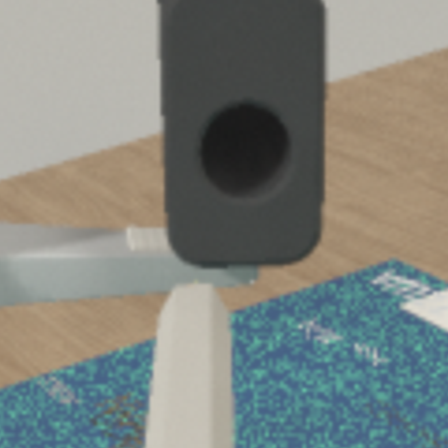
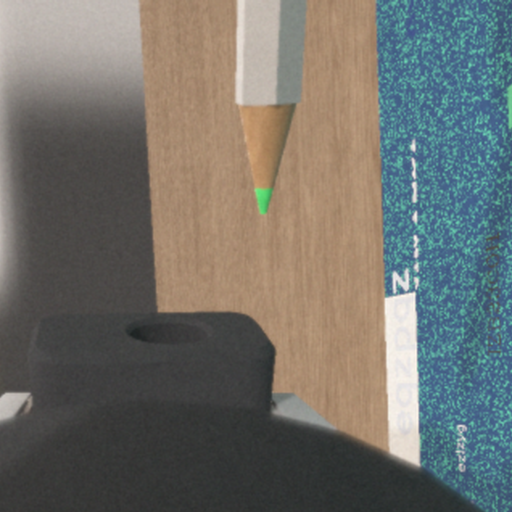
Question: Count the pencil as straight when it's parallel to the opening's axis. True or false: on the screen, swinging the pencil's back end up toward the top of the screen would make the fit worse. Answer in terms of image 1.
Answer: True
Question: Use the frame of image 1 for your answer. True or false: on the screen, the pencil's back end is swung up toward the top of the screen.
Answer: True
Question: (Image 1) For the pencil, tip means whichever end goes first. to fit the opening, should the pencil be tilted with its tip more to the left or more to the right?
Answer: left
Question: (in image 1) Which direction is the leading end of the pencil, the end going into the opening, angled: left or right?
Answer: right
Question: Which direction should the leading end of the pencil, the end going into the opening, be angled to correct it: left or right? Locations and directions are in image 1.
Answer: left
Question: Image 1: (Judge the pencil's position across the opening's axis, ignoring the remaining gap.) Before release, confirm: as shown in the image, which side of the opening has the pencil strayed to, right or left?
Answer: Left
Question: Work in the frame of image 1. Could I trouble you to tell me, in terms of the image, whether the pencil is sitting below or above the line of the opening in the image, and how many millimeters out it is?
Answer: Below, 13.1 mm
